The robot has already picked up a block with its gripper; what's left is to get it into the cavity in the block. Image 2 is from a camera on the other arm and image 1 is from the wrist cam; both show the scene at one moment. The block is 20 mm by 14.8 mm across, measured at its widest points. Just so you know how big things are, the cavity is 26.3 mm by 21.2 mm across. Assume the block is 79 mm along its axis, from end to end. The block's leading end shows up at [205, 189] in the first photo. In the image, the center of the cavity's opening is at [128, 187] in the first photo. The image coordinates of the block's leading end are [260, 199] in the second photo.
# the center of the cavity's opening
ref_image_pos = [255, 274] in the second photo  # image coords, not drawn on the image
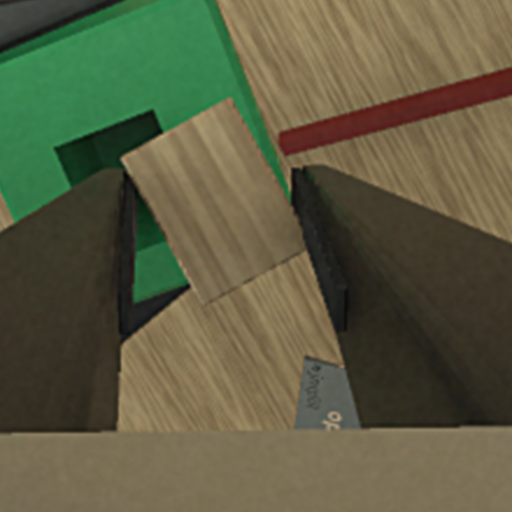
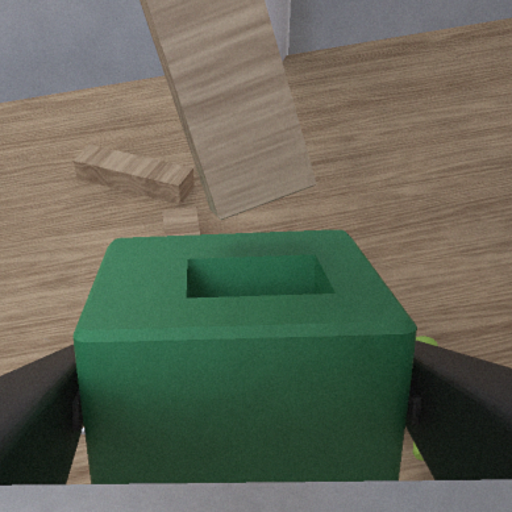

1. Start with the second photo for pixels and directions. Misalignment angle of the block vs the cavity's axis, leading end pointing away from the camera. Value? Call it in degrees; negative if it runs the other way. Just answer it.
-4
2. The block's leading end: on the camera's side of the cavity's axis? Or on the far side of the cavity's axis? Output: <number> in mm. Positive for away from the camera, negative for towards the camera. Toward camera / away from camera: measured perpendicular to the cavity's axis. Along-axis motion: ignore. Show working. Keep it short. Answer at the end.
The second photo: leading end at [260, 199], cavity at [255, 274]
The first photo: leading end at [205, 189], cavity at [128, 187]
Let g be the gap along the axis, d the offset away from the second photo's camera, and s the offset to the right in the second photo
s ≈ 1.0 mm
In the second photo it looks 15.6 mm out along the axis: 0.94 g + 0.35 d = 15.6
In the first photo it looks 14.3 mm across the axis (right is positive): 0.93 d + 0.36 s = 14.3
Solving: g = 11.0 mm, d = 15.0 mm
Answer: +15.0
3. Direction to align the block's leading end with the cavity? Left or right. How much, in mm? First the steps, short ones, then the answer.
Leading end at [260, 199], cavity at [255, 274]
Gap along the axis ≈ 11.0 mm
Pushed straight in, it lands at [260, 249]
Its miss has a component of 4.8 px right
Scale that way ≈ 4.99 px/mm
Offset = 4.8 / 4.99 = 1.0 mm
Answer: 1.0 mm left
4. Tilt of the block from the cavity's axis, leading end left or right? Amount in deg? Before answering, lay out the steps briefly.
Leading end at [260, 199]
30 mm back along its center line: [214, 51]
If it were straight, that would be at [262, 41]
The difference has a component of 47.9 px left
At about 5.31 px/mm, that's 47.9 / 5.31 = 9.0 mm
Its back end leans asin(9.0 / 30) = 17° that way, so its leading end points right
Answer: 17° right
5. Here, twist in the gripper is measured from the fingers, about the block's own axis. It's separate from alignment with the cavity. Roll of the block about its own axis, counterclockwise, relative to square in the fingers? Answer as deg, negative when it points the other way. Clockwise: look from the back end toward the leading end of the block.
+28
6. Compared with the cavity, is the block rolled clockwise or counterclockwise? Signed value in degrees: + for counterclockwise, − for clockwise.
+7
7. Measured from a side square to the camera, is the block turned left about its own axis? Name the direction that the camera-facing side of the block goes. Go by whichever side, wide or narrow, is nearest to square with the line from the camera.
No
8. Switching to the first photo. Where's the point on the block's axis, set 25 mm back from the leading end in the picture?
[208, 192]
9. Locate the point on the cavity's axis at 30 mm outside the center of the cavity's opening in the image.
[124, 244]
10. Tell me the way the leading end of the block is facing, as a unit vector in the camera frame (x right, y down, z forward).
[0.05, 0.05, 1.00]
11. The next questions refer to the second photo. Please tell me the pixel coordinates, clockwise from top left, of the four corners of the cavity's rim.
[187, 259], [315, 254], [335, 293], [186, 298]
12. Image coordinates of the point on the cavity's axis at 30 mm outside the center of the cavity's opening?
[256, 112]
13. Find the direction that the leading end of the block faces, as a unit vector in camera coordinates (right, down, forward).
[0.34, 0.90, 0.29]
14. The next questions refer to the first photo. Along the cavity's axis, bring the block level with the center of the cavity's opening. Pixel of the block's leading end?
[203, 171]
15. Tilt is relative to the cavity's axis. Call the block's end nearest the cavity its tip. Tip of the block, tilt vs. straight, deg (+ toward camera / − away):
-18°
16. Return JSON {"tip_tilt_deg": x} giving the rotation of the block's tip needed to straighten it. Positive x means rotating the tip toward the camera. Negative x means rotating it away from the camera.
{"tip_tilt_deg": 18}
